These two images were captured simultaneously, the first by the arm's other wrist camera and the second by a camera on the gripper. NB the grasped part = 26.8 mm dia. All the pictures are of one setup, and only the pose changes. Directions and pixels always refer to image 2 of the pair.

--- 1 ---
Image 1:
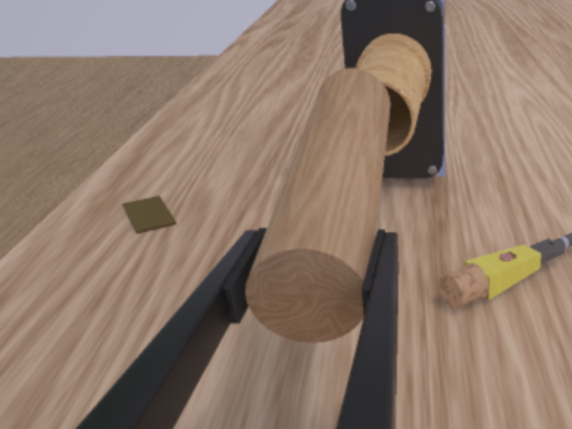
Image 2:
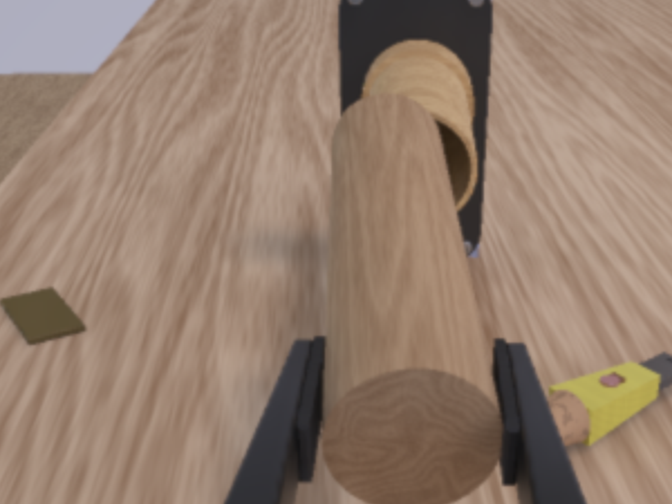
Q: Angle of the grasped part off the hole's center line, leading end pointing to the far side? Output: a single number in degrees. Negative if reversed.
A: -4
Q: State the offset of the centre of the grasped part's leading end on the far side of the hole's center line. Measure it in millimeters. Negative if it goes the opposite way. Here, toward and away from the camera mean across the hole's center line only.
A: -6
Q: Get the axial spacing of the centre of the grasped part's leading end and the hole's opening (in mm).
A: 1 mm

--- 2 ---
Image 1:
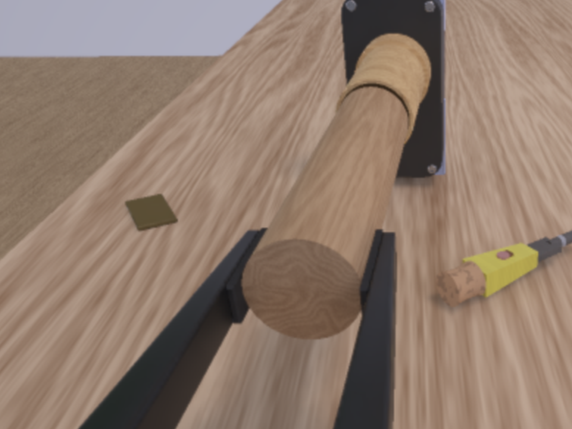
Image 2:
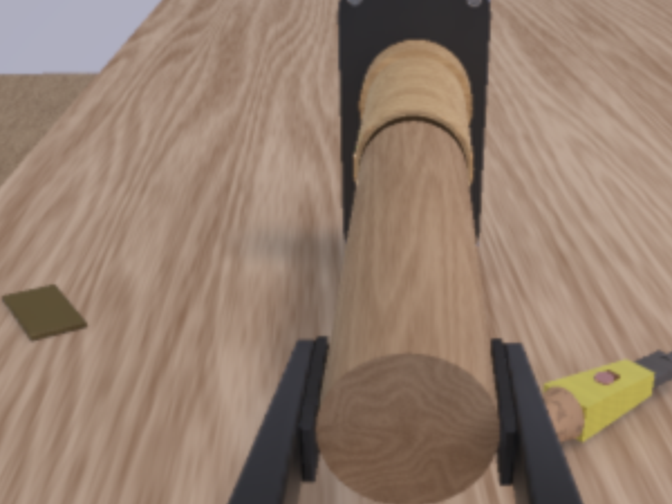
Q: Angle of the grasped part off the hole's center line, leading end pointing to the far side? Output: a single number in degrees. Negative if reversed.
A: 0
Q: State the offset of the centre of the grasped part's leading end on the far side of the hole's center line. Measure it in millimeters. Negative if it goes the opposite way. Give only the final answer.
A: 0
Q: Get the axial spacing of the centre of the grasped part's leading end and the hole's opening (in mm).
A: 4 mm

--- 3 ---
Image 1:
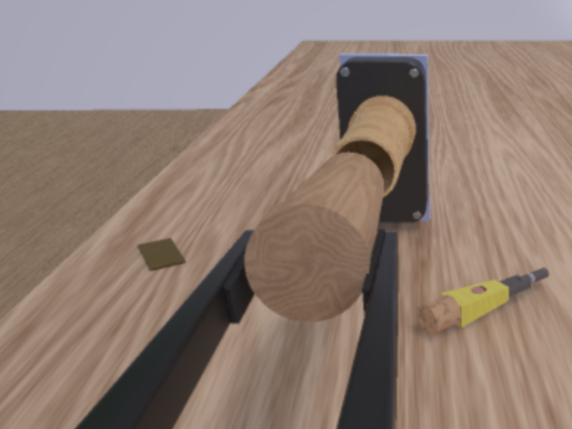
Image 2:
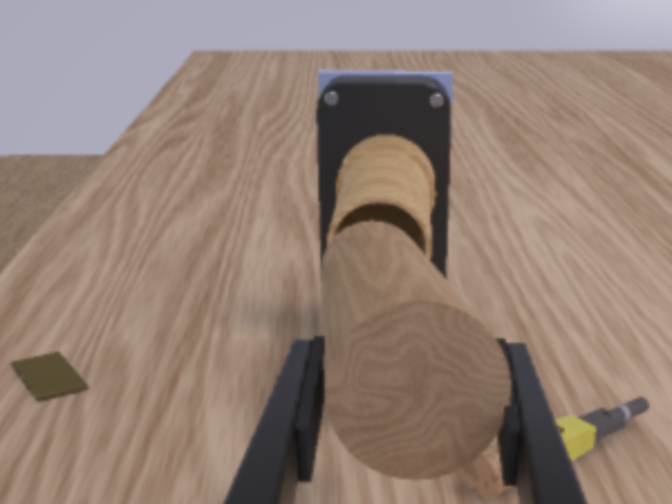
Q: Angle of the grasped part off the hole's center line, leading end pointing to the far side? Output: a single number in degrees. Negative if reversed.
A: 12
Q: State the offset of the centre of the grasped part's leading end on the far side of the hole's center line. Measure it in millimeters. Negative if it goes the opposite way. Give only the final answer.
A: -3
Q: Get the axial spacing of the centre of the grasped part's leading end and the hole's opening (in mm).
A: 30 mm

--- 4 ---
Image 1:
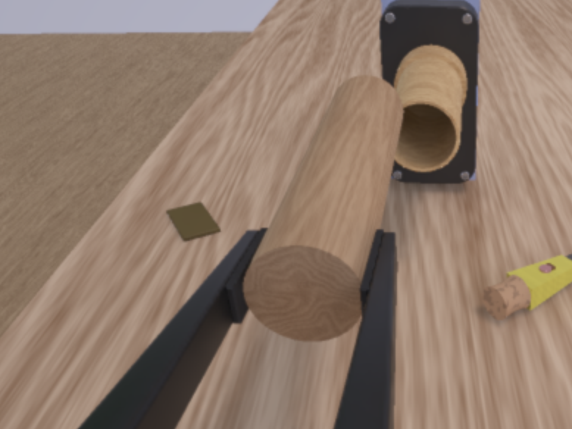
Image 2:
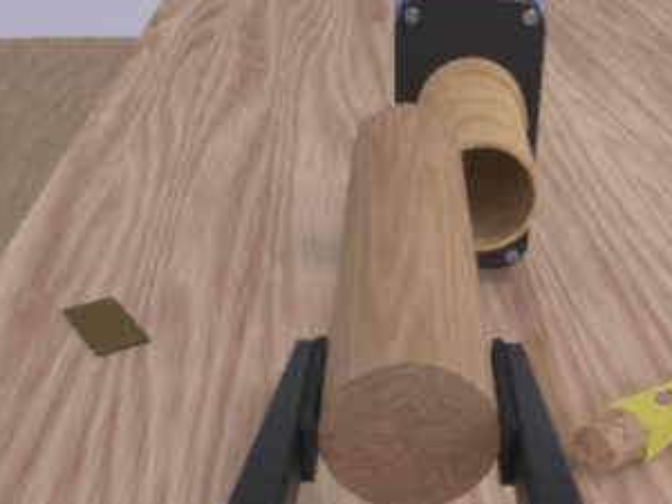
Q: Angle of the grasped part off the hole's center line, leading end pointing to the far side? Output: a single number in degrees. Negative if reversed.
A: -1
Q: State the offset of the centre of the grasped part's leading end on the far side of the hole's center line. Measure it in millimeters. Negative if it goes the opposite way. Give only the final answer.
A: -14
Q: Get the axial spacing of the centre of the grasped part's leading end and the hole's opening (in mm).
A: 6 mm
